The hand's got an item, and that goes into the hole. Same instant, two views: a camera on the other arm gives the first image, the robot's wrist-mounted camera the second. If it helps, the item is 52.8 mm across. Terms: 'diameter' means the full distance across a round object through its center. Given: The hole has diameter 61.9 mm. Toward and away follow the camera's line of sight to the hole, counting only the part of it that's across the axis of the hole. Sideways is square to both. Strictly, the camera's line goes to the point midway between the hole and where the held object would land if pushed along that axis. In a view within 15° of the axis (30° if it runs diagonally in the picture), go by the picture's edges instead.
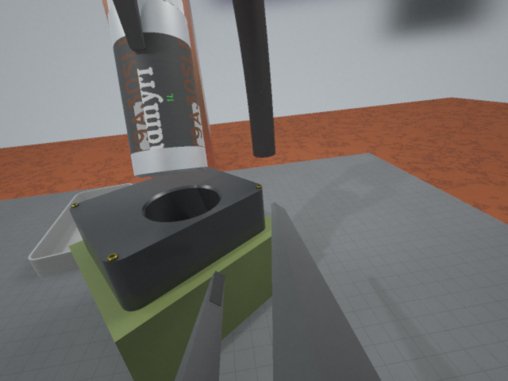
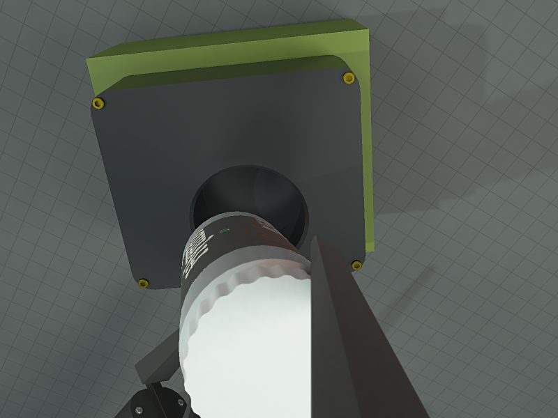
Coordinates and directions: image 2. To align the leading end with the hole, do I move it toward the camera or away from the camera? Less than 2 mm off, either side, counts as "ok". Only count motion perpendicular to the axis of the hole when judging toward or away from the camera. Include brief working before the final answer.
Image 2: leading end at [235, 262], hole at [249, 221]
Image 1: leading end at [172, 173], hole at [182, 201]
Let g be the gap along the axis, d the offset away from image 2's camera, and s the offset to the right in image 2
s ≈ -4.3 mm
In image 2 it looks 21.6 mm out along the axis: 0.44 g + 0.9 d + 0.02 s = 21.6
In image 1 it looks 21.8 mm out along the axis: 0.91 g - 0.42 d + 0.07 s = 21.8
Solving: g = 28.9 mm, d = 10.0 mm
Answer: toward

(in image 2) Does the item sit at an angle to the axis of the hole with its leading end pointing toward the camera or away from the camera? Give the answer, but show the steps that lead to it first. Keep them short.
Leading end at [235, 262]
50 mm back along its center line: [246, 290]
If it were straight, that would be at [225, 324]
The difference has a component of 32.0 px toward the camera
At about 2.0 px/mm, that's 32.0 / 2.0 = 16.0 mm
Its rear end leans asin(16.0 / 50) = 19° that way, so its leading end points away from the camera
Answer: away

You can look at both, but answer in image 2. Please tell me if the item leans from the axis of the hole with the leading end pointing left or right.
left
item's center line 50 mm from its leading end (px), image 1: [162, 106]
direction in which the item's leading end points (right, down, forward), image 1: [0.12, 0.99, 0.09]
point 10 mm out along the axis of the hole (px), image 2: [248, 229]
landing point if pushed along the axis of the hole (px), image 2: [239, 236]
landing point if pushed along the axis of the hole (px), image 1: [180, 207]
